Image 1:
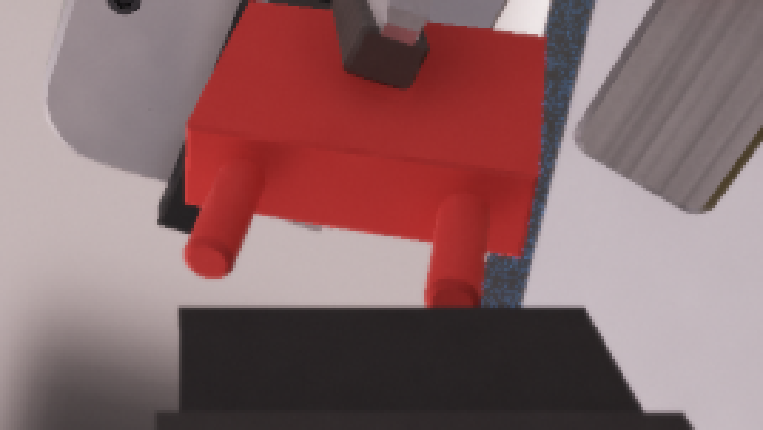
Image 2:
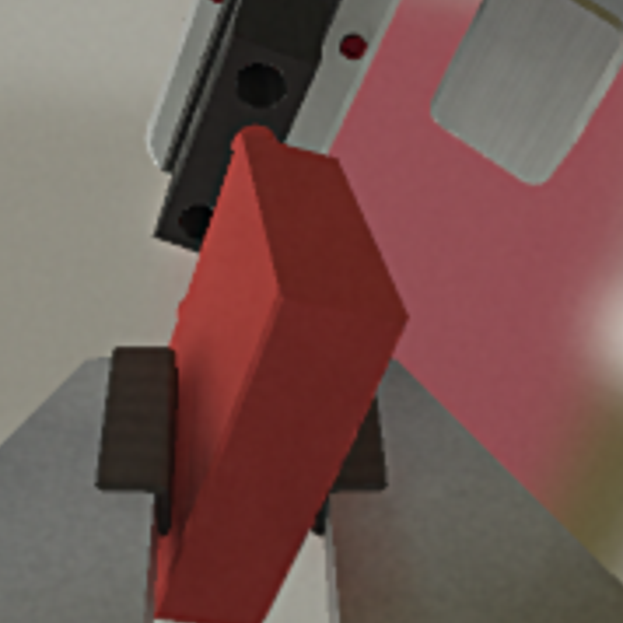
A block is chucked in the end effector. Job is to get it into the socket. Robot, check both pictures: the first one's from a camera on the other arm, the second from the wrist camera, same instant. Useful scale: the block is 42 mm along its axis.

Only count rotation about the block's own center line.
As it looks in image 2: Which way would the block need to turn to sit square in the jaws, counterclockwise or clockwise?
Counterclockwise
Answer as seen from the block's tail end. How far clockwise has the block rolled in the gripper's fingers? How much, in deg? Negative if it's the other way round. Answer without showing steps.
18
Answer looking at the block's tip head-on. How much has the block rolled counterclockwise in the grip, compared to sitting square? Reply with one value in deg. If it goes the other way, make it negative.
18
